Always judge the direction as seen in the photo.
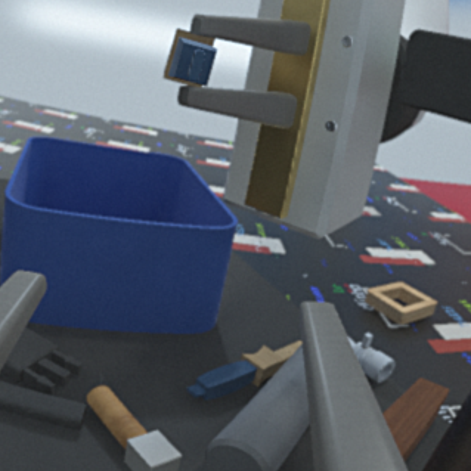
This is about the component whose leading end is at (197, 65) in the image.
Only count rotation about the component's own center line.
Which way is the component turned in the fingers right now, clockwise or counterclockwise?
Clockwise

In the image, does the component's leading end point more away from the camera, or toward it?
Toward
